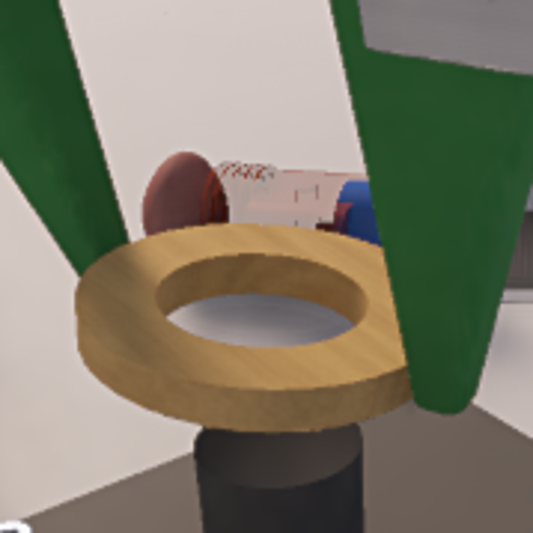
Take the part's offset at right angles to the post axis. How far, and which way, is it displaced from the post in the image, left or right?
1.2 mm left
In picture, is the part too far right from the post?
No
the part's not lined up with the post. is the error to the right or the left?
to the left
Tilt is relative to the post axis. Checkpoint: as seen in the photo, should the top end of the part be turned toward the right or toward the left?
left
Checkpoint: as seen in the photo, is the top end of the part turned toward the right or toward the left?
right
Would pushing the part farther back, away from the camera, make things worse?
Yes
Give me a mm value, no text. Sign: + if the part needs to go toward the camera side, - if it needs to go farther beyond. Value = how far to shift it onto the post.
9.5
